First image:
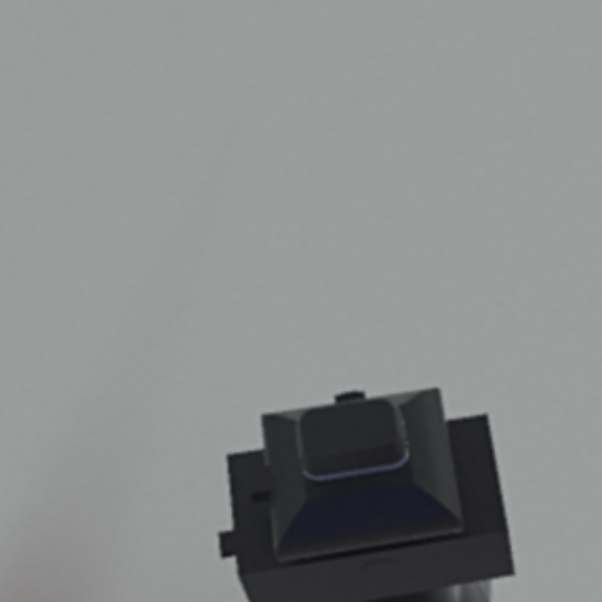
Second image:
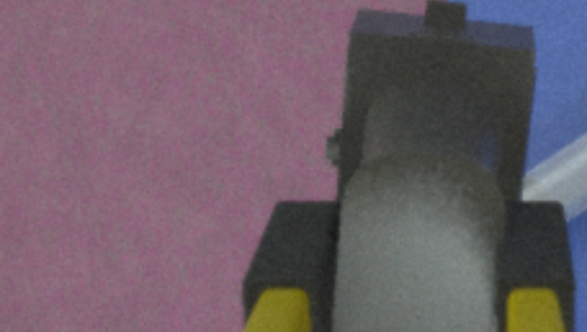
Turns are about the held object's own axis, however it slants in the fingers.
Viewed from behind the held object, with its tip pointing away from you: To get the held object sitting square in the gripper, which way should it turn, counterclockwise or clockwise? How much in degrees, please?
Counterclockwise, 6°
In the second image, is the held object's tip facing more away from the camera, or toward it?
Away
